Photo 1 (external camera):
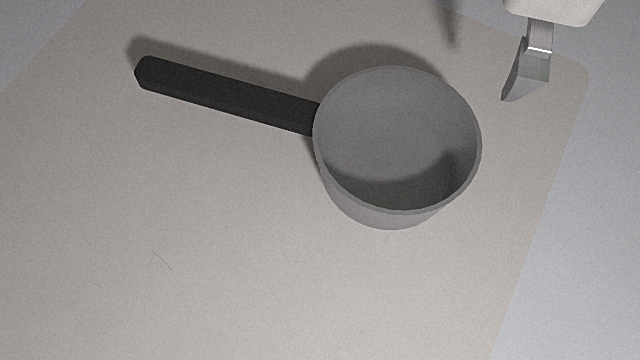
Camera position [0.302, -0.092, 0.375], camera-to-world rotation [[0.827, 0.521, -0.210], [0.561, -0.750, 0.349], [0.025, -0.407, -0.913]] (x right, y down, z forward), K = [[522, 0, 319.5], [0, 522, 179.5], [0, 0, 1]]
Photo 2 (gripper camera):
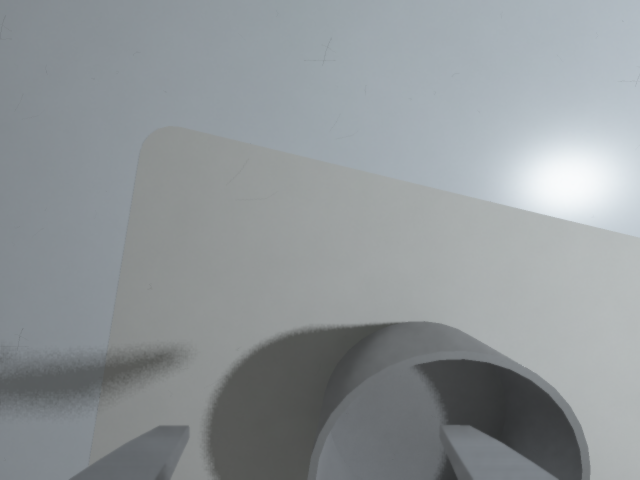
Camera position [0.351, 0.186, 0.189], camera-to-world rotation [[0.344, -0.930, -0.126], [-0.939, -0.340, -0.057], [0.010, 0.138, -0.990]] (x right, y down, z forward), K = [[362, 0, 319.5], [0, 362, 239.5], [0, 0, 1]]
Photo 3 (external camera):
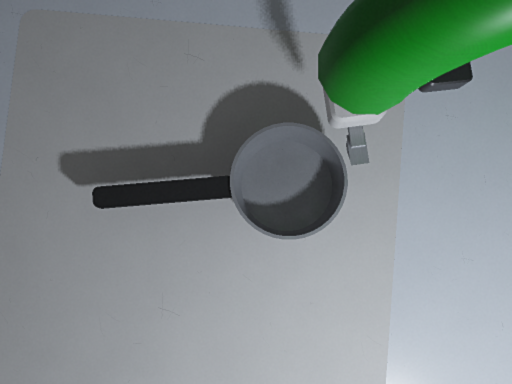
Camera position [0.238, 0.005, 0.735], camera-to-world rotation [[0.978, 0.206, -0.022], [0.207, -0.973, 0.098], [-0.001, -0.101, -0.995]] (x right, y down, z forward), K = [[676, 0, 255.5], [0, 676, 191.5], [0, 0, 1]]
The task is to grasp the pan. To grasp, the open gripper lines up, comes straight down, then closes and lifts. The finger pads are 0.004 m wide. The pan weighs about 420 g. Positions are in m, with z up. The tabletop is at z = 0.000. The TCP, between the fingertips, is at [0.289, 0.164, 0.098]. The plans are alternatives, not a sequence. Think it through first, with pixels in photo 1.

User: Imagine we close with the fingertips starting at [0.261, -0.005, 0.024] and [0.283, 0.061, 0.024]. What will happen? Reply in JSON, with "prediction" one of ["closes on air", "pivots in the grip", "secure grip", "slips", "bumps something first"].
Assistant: Open fingertips: [329, 261] and [405, 204]
Their height above the table: 0.024 m
Way in: clear.
The fingers overlap it by 0.028 m from their tips.
Width at the pads: 0.012 m
Once gripped, the pads press on it about 25° from head-on.
Weight: about 420 g
Center of mass: [375, 151], 0.059 m horizontally from the middle of where it's gripped
That's more twist than the pads can resist.
Answer: {"prediction": "pivots in the grip"}

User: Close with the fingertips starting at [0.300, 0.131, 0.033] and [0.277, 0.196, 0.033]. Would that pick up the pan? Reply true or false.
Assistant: Open fingertips: [474, 140] and [485, 67]
Their height above the table: 0.033 m
Way in: a finger hits the pan at [481, 133].
Answer: false
